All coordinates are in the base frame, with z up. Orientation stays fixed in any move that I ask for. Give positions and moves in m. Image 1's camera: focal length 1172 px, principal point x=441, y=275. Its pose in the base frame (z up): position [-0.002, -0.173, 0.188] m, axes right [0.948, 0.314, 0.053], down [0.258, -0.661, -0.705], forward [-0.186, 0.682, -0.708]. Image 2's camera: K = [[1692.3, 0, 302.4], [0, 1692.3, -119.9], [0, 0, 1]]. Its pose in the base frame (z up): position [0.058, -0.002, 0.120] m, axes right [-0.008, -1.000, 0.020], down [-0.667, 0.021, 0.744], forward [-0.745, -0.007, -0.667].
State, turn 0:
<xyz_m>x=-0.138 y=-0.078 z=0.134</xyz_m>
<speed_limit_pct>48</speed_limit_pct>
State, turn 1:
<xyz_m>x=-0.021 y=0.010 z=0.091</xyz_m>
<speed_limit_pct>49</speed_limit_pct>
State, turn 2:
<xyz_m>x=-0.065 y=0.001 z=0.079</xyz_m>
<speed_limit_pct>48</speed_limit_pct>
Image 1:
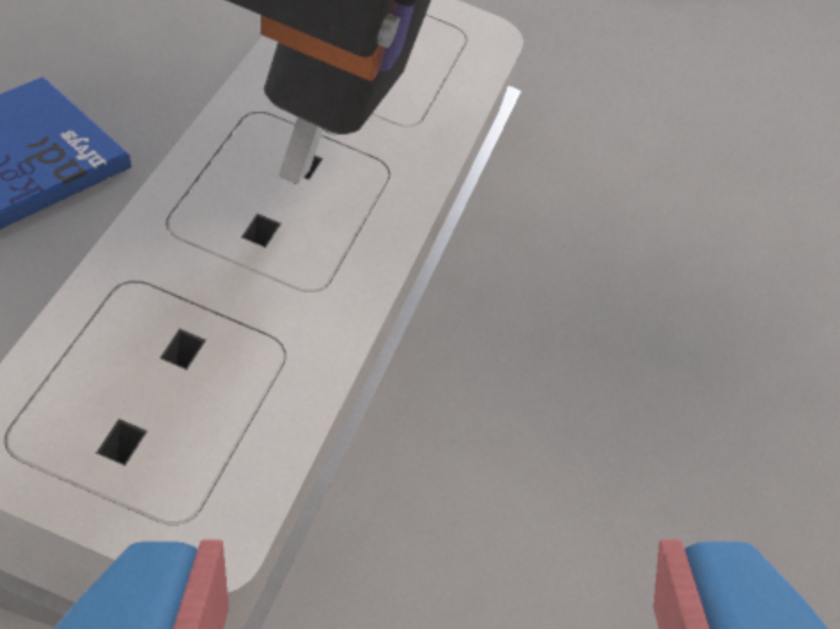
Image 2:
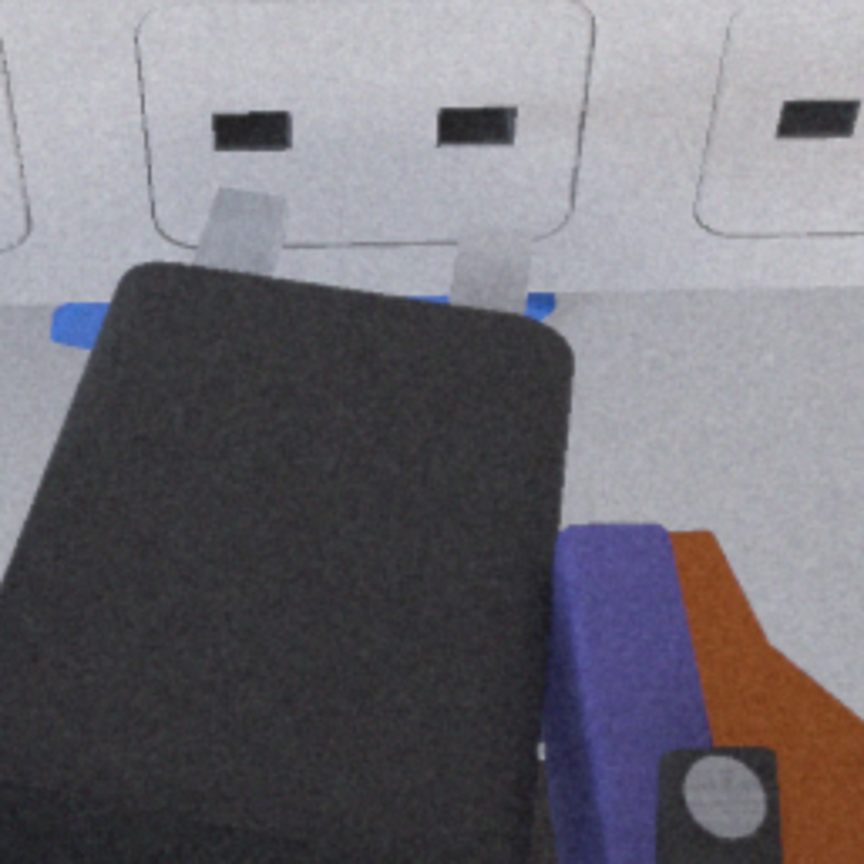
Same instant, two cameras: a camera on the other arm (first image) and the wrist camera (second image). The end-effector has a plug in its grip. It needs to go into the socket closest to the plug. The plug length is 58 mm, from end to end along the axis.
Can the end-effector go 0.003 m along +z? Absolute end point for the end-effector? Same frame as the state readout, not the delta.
x=-0.065 y=0.001 z=0.082
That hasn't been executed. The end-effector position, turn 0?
x=-0.138 y=-0.078 z=0.134
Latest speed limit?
48%
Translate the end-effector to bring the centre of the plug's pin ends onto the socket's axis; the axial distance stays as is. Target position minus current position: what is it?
x=-0.004 y=0.000 z=0.001
